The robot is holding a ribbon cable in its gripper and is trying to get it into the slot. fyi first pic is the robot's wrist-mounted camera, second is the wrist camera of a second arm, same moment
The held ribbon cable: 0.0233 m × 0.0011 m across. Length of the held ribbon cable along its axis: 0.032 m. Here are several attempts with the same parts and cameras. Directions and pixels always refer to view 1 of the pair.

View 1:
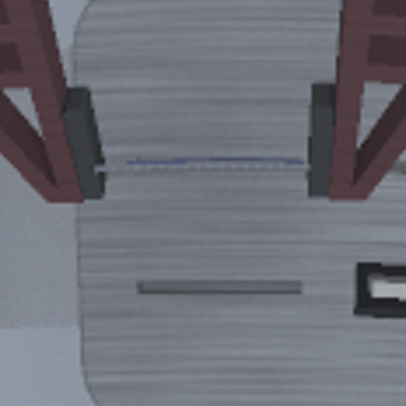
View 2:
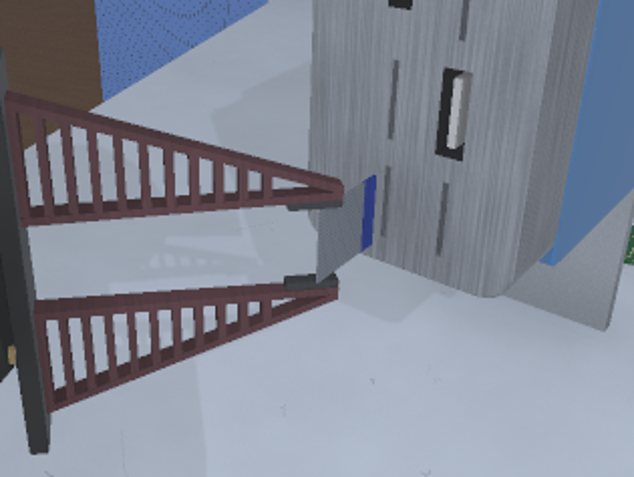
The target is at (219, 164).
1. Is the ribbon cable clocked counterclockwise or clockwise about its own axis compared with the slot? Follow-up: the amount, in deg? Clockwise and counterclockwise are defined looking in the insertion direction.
0 degrees
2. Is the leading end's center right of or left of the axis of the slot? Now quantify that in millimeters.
0.0 mm
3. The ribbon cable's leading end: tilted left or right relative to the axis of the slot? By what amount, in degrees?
0 degrees
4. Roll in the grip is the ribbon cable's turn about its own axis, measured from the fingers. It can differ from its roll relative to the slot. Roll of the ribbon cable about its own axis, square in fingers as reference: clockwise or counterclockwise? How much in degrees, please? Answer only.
0 degrees

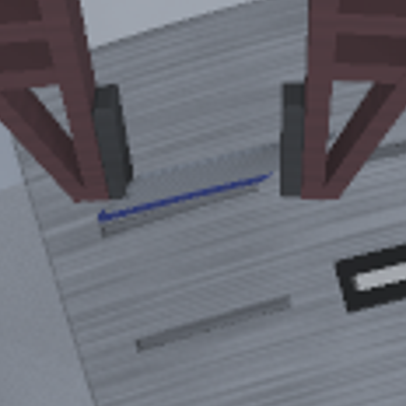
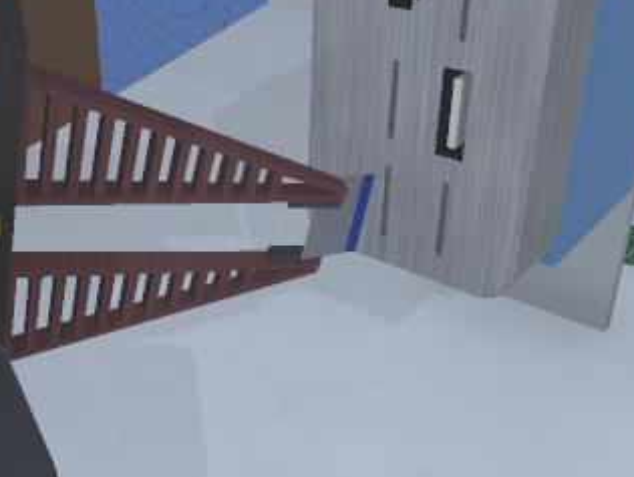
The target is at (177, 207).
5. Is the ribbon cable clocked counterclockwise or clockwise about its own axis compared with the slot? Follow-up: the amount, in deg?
Clockwise, 1 degree
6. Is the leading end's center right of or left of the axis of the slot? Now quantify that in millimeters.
Right, 0.1 mm
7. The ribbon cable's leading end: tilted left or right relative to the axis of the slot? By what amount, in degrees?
Left, 19 degrees
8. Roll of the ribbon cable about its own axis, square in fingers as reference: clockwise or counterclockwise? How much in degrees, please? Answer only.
Counterclockwise, 17 degrees

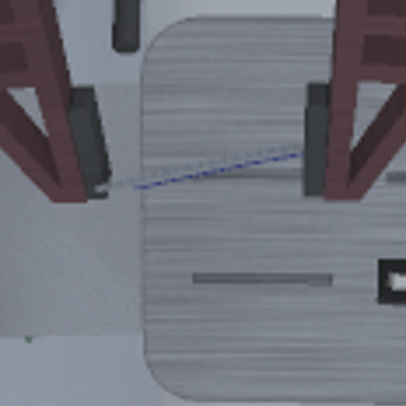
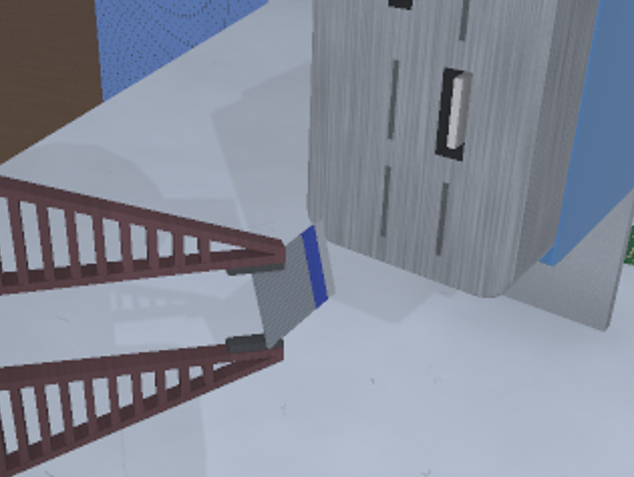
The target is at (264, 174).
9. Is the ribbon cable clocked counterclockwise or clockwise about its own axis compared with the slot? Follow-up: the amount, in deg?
Counterclockwise, 12 degrees
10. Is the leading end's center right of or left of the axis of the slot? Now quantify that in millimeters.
Left, 5.2 mm
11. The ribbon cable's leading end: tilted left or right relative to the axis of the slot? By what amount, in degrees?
Right, 2 degrees
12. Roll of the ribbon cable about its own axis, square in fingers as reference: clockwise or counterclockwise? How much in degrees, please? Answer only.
Counterclockwise, 12 degrees

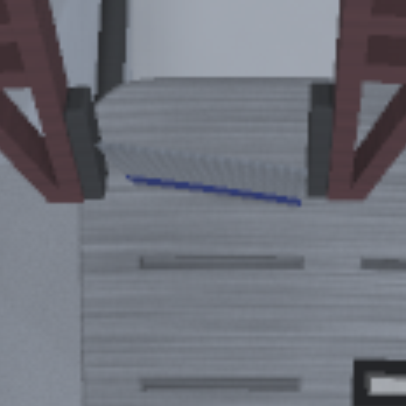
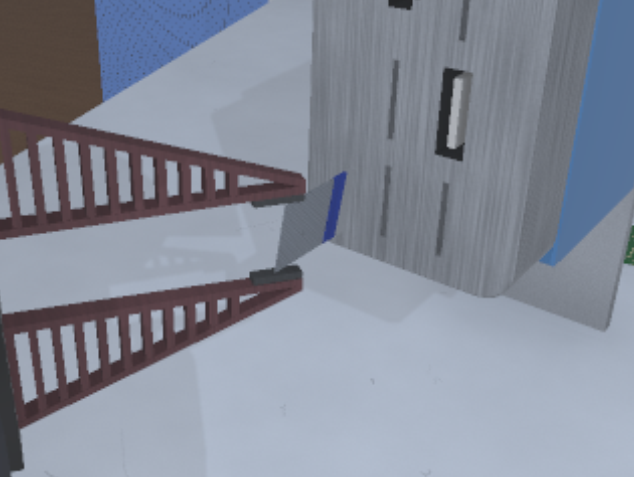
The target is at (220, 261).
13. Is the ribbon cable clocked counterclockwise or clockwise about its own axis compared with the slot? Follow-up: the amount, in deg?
Clockwise, 8 degrees
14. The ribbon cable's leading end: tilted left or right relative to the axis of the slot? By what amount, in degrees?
0 degrees
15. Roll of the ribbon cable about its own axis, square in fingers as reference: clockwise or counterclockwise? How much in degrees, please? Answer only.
Clockwise, 8 degrees

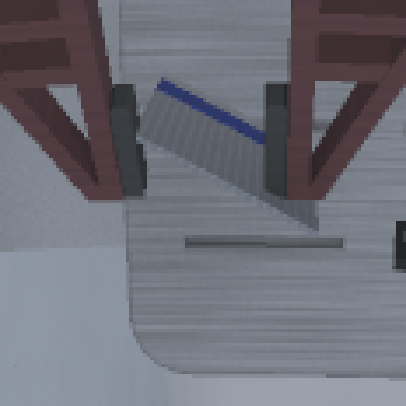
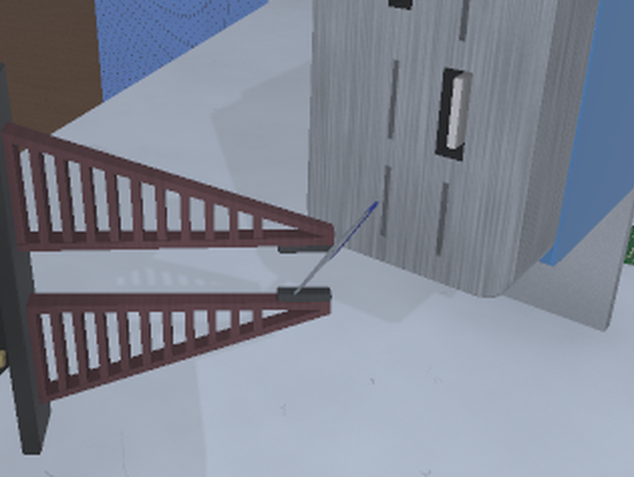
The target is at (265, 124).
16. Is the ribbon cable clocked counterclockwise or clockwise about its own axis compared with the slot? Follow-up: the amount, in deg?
Clockwise, 31 degrees
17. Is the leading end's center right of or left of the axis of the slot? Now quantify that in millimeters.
Left, 3.7 mm
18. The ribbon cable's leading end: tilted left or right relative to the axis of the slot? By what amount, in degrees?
0 degrees
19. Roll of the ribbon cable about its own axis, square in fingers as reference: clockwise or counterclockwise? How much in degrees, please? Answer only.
Clockwise, 31 degrees
